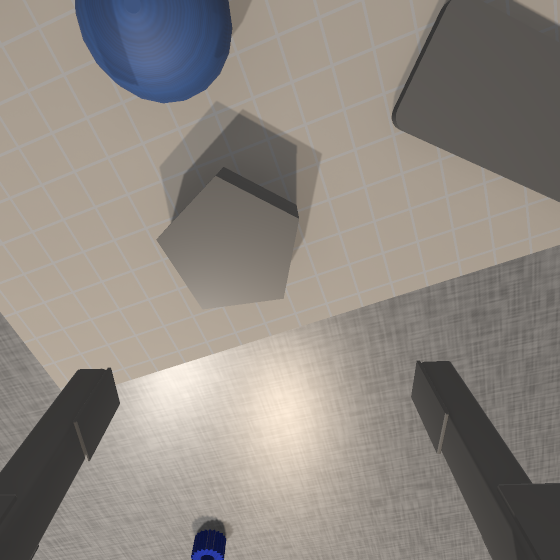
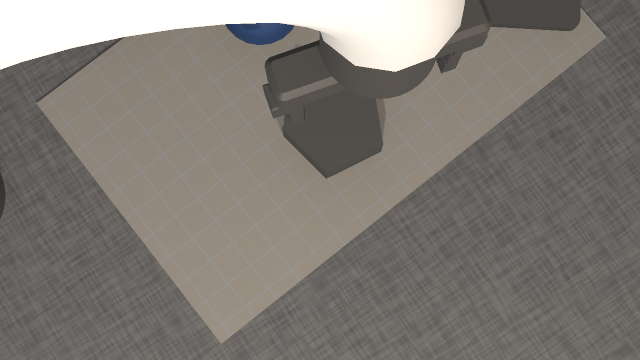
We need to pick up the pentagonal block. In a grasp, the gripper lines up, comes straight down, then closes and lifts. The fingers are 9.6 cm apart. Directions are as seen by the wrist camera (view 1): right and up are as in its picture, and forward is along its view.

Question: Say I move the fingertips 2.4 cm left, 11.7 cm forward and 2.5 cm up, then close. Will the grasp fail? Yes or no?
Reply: No
